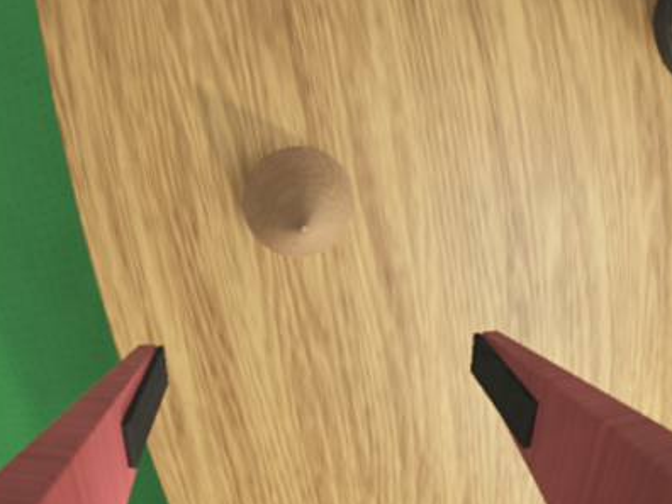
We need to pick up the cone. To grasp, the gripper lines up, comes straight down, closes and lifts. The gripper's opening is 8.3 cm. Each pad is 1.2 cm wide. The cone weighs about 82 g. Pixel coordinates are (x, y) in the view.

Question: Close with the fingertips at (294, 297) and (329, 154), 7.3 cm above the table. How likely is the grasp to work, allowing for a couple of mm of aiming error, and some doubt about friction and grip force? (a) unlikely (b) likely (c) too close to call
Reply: c
